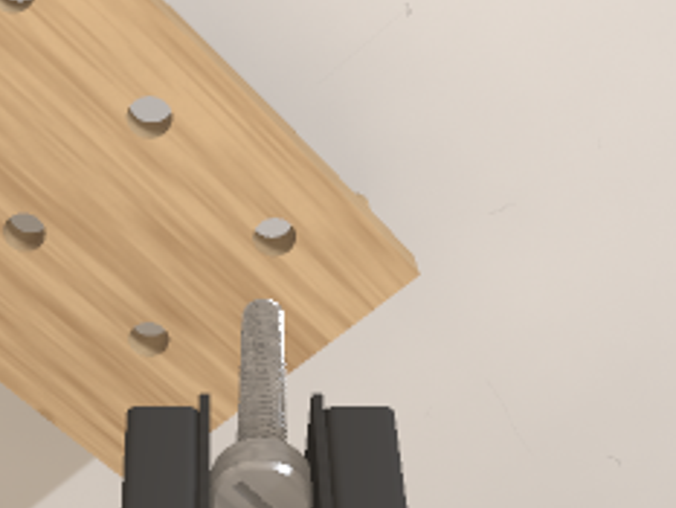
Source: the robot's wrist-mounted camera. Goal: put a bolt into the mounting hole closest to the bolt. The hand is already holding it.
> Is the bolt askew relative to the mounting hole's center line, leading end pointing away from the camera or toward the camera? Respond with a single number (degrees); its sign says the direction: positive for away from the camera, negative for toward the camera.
1

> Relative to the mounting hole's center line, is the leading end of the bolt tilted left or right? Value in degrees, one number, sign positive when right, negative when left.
3

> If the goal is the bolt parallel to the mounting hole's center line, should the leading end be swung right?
no
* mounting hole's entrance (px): (274, 237)
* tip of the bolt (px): (263, 315)
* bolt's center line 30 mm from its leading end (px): (261, 449)
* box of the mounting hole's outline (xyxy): [252, 218, 296, 256]
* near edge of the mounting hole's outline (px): (272, 218)
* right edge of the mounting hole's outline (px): (296, 235)
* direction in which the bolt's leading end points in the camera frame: [0.05, -0.58, 0.81]
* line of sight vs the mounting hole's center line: 28°
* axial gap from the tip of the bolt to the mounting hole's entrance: 24.1 mm
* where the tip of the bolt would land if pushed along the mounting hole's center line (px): (256, 234)
